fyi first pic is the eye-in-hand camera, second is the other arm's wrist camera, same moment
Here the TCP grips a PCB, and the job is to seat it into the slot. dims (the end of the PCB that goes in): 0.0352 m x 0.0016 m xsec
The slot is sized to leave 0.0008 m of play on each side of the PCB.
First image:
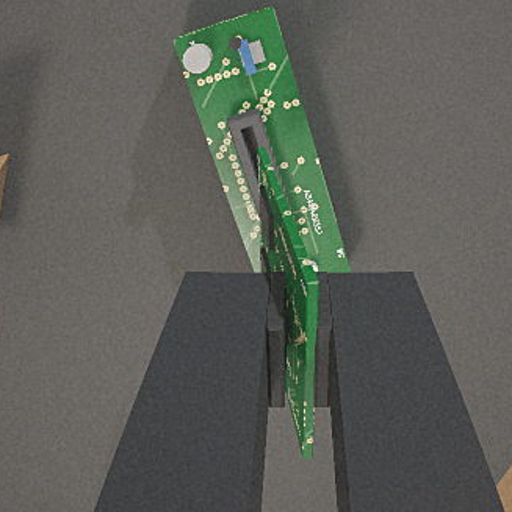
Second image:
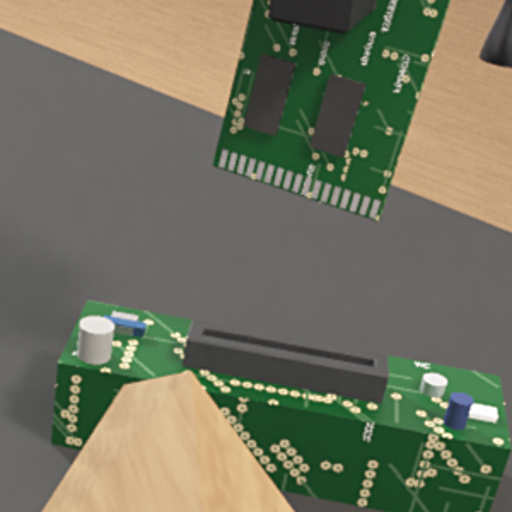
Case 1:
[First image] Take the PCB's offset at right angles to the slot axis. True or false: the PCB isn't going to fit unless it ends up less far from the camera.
False
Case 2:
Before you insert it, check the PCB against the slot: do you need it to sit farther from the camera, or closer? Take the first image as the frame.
Farther
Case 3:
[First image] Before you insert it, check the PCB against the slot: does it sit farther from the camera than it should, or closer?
Closer
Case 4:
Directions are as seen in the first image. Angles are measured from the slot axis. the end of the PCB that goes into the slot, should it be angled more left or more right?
right
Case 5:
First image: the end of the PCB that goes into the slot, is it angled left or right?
left
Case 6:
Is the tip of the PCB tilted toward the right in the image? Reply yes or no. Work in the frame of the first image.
no
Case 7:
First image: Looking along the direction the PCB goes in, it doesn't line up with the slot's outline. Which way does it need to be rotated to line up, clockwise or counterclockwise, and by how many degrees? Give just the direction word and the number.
counterclockwise 16
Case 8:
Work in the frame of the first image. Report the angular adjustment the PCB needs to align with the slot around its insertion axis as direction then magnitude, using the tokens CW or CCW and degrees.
CCW 16
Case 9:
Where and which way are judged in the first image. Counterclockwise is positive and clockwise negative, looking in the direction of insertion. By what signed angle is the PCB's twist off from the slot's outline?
-16°
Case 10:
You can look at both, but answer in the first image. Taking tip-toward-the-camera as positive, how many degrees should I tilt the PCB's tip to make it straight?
-3 degrees
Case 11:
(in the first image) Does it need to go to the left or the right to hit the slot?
right
